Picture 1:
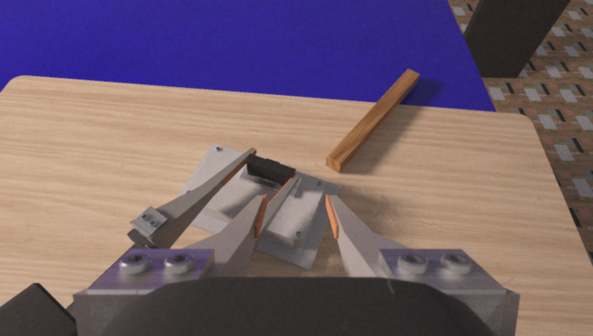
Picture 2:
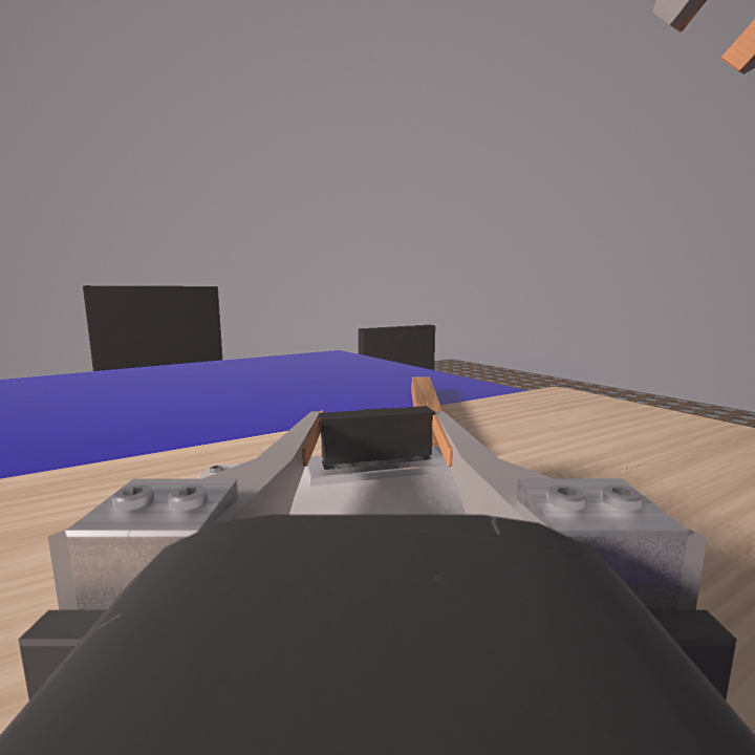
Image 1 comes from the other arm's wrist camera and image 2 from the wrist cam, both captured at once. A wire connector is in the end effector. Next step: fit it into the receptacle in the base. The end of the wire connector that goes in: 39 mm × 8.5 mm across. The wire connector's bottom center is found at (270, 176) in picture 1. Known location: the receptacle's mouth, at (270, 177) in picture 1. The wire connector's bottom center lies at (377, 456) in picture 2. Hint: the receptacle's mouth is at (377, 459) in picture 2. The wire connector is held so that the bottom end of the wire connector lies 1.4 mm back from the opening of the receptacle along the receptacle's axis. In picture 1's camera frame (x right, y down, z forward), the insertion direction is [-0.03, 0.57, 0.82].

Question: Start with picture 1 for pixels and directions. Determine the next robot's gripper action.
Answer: It's lined up and straight, so slide it straight in.
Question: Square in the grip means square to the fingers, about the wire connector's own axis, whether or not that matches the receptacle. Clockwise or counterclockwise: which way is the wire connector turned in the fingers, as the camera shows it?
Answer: counterclockwise
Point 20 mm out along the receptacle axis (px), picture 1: (270, 163)
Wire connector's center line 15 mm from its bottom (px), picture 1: (270, 166)
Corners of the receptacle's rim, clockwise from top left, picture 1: (251, 166), (294, 180), (290, 189), (247, 174)
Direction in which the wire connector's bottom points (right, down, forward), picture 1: [-0.04, 0.58, 0.82]
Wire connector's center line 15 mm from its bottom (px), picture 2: (377, 416)
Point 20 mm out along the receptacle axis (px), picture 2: (377, 406)
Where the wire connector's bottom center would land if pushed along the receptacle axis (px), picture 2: (377, 459)
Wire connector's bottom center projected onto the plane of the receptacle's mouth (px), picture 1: (270, 177)
